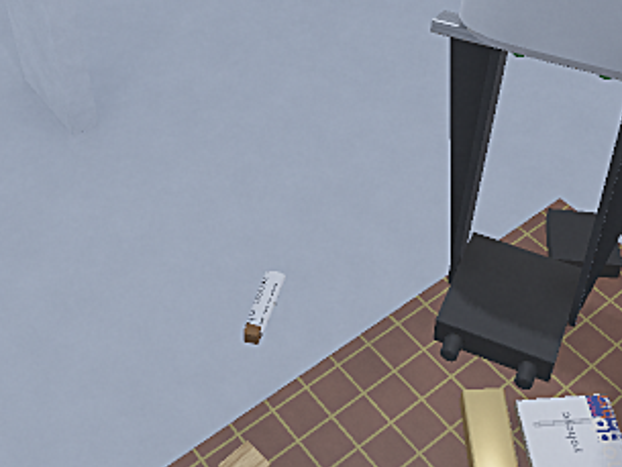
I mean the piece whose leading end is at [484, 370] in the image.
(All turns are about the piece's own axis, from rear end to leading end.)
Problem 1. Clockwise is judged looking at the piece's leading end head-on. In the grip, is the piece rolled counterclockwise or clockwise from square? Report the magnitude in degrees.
Clockwise, 1.2°
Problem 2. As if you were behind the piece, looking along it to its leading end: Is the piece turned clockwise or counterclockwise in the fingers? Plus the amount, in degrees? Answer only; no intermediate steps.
Counterclockwise, 1.2°
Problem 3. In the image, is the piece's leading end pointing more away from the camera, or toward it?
Toward
